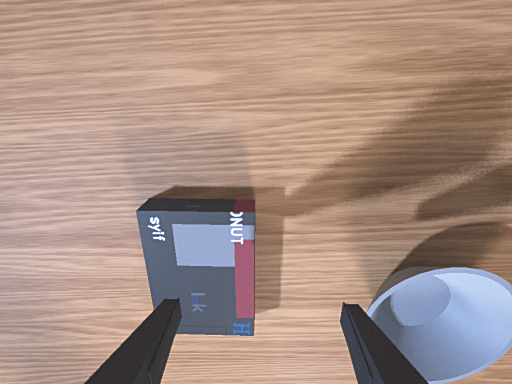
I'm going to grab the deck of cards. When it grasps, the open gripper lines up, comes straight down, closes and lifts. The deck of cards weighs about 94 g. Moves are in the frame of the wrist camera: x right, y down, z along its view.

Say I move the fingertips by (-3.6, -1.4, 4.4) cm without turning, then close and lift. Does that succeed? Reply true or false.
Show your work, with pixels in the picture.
Open fingertips: (144, 254) and (261, 257)
Their height above the table: 1.1 cm
Way in: clear.
The fingers overlap it by 0.8 cm from their tips.
Width at the pads: 6.6 cm
Once gripped, the pads press on it head-on.
Weight: about 94 g
Center of mass: (204, 270), 1.2 cm horizontally from the middle of where it's gripped
The pads can hold that.
Answer: true
